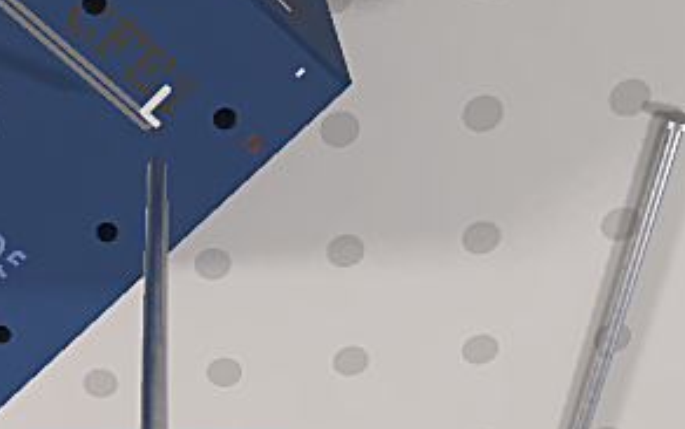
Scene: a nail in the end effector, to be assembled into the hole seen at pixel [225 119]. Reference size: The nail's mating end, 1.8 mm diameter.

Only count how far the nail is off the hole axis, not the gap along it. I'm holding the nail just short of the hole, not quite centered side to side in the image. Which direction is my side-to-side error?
Leftward.
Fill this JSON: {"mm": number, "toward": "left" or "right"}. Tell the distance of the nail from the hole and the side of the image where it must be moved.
{"mm": 7, "toward": "right"}
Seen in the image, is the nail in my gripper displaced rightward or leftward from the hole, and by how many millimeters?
Leftward, 7 mm
